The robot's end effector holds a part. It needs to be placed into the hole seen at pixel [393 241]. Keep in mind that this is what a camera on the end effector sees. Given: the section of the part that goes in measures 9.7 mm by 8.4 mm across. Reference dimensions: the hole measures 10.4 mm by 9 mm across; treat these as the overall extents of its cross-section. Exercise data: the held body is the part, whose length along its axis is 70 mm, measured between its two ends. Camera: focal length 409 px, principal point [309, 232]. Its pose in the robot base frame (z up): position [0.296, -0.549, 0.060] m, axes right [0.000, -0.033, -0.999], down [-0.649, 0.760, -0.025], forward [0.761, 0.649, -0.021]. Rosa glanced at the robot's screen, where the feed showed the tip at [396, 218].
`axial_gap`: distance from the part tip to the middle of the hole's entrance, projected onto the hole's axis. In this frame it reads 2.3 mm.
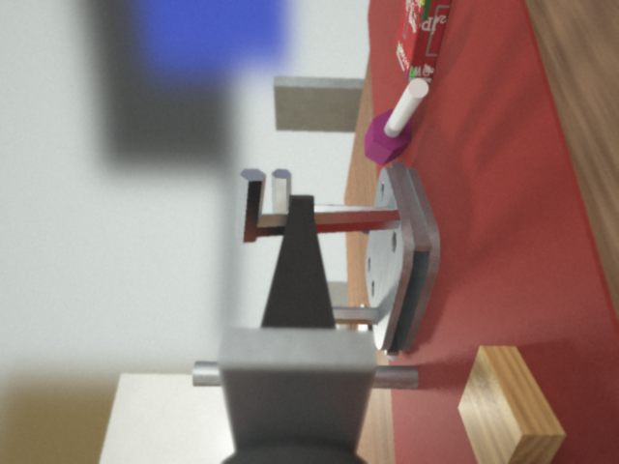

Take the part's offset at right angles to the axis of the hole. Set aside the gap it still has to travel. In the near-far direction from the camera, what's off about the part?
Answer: It's too near the camera.
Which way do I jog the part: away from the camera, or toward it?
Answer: away
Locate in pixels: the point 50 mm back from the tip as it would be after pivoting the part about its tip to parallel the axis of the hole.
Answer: [281, 215]
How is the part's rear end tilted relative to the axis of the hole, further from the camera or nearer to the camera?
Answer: nearer
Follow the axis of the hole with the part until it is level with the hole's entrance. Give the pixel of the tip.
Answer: [401, 218]
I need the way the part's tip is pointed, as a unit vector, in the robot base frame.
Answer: [0.28, 0.14, -0.95]
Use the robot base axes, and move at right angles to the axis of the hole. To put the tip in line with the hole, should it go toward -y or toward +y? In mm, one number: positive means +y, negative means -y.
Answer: 17
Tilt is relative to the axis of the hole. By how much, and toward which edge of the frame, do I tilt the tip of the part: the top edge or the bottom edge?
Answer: 4° toward the bottom edge
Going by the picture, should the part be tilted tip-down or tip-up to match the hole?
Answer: tip-down
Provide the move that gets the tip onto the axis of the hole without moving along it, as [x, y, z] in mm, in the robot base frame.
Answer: [3.6, 16.6, 0.0]
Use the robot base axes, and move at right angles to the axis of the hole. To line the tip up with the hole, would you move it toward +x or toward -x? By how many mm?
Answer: +x, 4 mm
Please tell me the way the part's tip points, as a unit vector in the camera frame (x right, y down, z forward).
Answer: [0.94, -0.05, 0.33]
